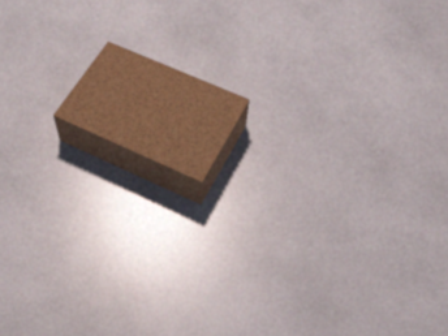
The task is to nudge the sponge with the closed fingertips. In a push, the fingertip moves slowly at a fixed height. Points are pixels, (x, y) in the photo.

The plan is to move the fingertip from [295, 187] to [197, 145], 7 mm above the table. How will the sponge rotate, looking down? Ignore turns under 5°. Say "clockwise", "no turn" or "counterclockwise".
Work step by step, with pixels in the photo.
In the photo, it goes mostly left.
The center of mass is at [152, 120]. Projected to the push's height, it's at [153, 125].
The push's line passes through the center of mass.
Pushing left, through the center of mass, slides it with almost no turn.
Answer: no turn
